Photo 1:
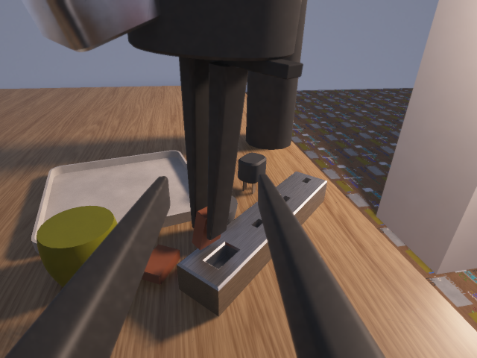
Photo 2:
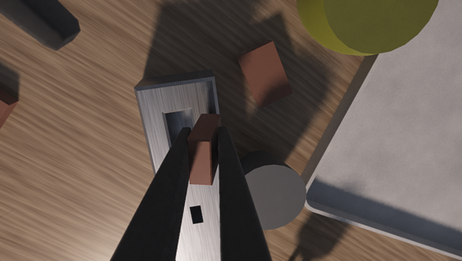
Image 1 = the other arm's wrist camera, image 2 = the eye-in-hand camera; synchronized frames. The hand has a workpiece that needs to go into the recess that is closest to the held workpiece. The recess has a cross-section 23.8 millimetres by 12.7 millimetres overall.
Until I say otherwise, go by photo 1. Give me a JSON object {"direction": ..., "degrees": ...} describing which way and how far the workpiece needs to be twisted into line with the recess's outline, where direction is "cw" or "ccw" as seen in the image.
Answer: {"direction": "ccw", "degrees": 6.5}

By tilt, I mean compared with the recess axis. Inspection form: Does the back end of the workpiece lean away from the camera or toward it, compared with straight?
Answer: The back end leans 7.1° toward the camera.

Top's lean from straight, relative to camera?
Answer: 7.1° toward the camera.

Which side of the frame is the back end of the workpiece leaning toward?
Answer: Right

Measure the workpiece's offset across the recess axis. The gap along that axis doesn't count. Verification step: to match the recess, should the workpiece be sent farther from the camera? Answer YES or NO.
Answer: NO

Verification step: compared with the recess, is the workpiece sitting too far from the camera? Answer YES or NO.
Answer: YES
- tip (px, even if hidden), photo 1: (206, 240)
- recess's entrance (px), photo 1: (222, 254)
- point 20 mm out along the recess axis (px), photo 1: (221, 233)
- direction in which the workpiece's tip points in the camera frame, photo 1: [-0.19, 0.81, 0.56]
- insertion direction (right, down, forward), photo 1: [-0.02, 0.88, 0.47]
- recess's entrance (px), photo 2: (181, 134)
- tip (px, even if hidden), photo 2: (211, 133)
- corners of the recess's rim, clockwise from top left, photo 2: (164, 114), (189, 110), (197, 153), (173, 156)
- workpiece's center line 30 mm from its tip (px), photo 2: (200, 160)
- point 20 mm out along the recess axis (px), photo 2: (179, 149)
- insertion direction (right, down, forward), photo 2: [-0.11, -0.33, 0.94]
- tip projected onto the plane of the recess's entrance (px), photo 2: (211, 129)
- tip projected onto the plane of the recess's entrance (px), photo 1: (206, 246)
